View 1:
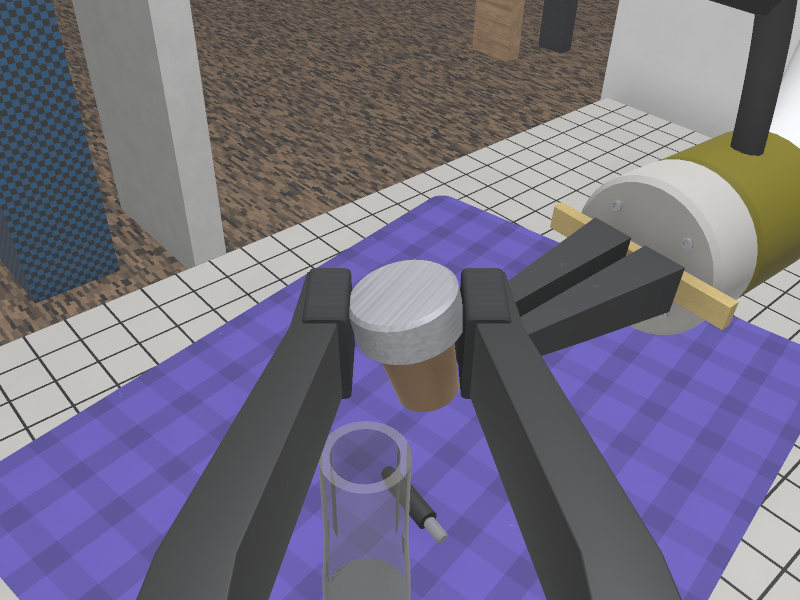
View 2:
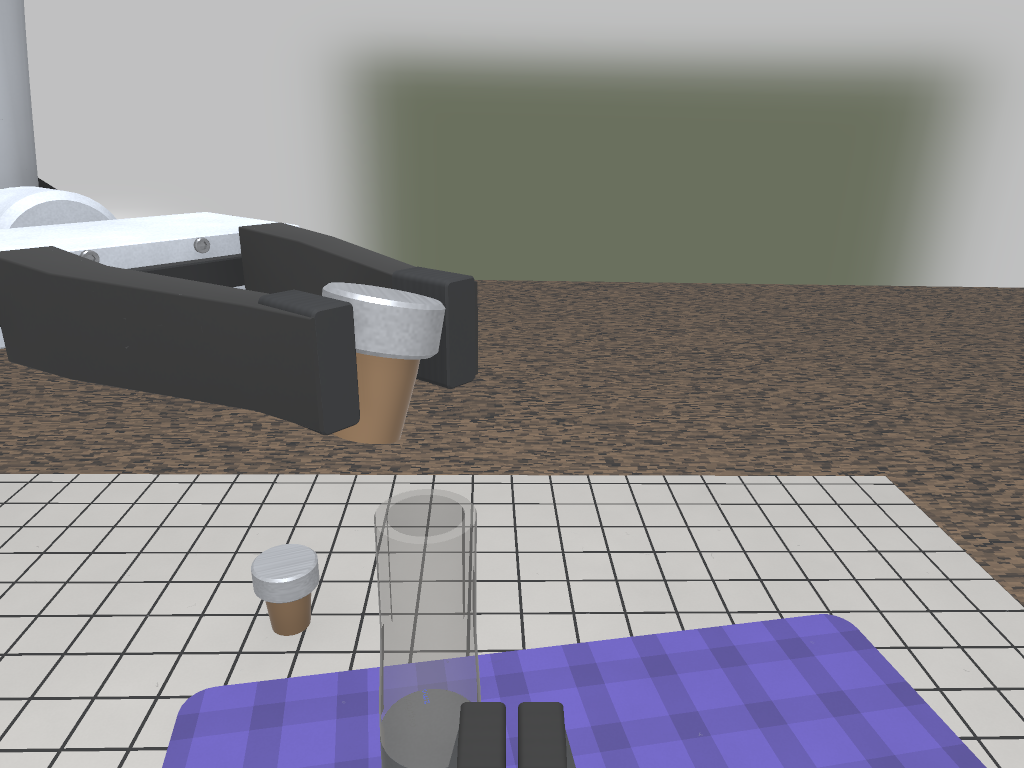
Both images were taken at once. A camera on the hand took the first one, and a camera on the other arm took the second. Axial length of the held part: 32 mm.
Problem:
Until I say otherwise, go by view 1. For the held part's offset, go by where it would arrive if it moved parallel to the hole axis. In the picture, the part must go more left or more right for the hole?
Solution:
More left
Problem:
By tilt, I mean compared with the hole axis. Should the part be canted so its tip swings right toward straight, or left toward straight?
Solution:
Left
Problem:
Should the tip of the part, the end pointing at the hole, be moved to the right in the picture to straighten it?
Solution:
No
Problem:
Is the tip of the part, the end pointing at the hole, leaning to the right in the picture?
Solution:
Yes
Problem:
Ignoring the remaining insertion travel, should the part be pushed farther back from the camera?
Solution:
Yes.
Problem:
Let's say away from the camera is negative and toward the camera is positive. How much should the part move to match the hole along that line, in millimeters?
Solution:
-1.8 mm
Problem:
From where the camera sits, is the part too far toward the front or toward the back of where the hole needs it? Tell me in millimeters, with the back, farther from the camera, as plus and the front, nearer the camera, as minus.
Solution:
-1.8 mm
